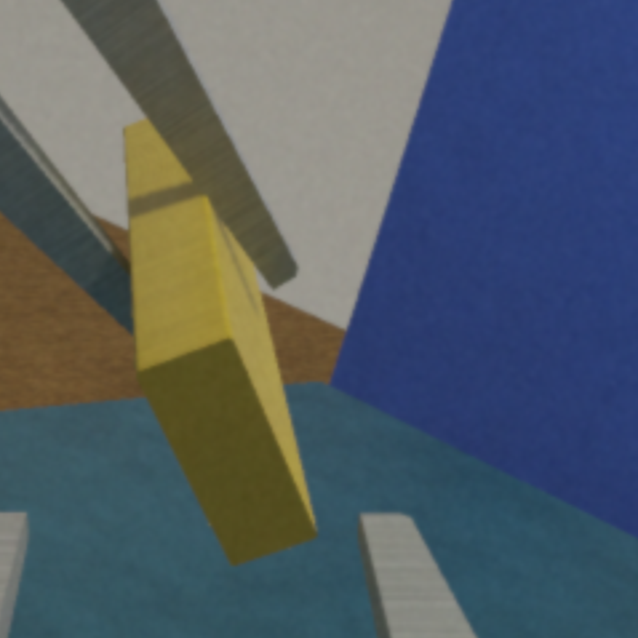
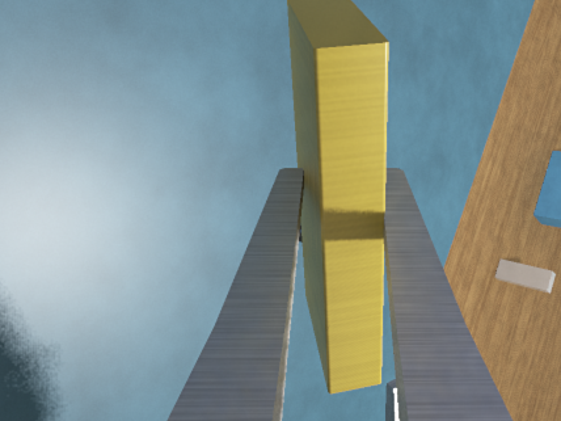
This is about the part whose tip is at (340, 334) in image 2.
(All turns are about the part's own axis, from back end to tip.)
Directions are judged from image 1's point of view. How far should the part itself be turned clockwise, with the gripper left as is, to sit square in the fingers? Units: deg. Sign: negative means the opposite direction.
-12
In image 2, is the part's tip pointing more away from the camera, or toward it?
away
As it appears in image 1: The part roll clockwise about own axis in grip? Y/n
yes
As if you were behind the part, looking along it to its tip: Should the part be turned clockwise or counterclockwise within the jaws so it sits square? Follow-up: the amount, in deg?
clockwise, 12°
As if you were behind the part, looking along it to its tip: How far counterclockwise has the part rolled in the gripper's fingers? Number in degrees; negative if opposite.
12
